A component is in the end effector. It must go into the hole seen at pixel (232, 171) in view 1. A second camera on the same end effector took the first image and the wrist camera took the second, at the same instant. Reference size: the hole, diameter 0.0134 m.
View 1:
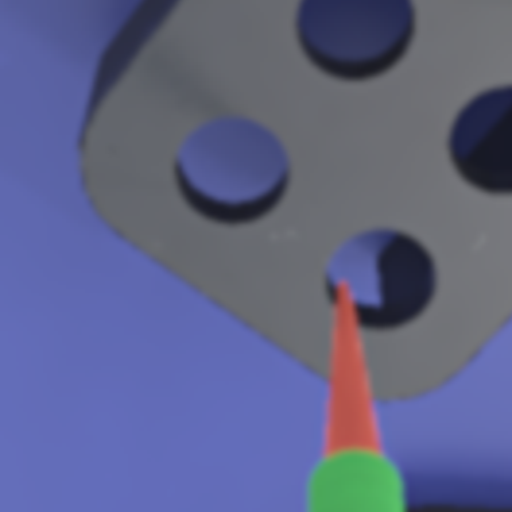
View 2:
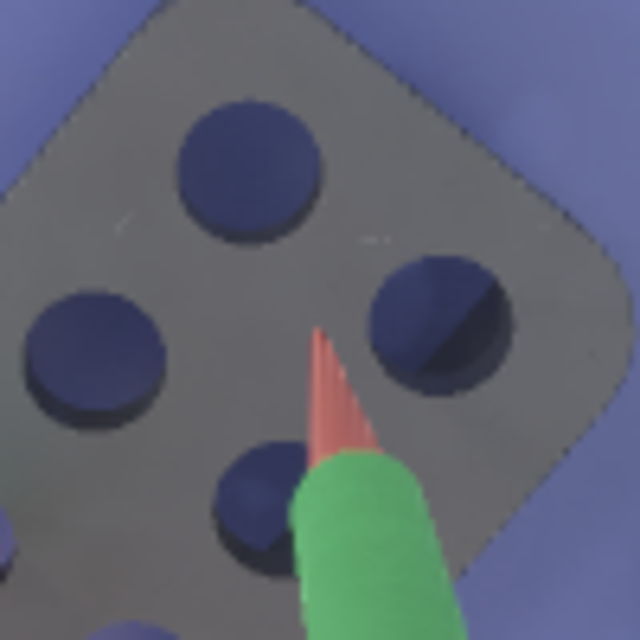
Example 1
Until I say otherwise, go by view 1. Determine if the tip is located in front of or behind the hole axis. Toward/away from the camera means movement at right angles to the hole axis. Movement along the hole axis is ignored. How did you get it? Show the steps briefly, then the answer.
View 1: tip at (343, 286), hole at (232, 171)
View 2: tip at (319, 336), hole at (440, 326)
Let g be the gap along the axis, d the offset away from view 1's camera, and s the offset to the right in view 1
s ≈ 12.5 mm
In view 1 it looks 11.5 mm out along the axis: 0.37 g + 0.93 d - 0.07 s = 11.5
In view 2 it looks -3.1 mm out along the axis: 0.27 g - 0.87 d - 0.41 s = -3.1
Solving: g = 22.1 mm, d = 4.5 mm
So: behind
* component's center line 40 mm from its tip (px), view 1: (353, 472)
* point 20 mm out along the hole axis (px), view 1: (227, 240)
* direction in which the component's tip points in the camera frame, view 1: [0.02, -0.52, 0.85]
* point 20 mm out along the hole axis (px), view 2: (468, 386)
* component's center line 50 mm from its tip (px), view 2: (367, 554)
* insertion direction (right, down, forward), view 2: [0.00, -0.16, 0.99]
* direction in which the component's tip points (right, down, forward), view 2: [0.00, -0.16, 0.99]
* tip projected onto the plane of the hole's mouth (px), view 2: (305, 275)
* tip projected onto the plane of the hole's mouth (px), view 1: (338, 208)
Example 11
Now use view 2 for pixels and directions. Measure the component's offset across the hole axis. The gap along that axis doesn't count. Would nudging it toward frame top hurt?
Yes
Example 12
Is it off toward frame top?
Yes
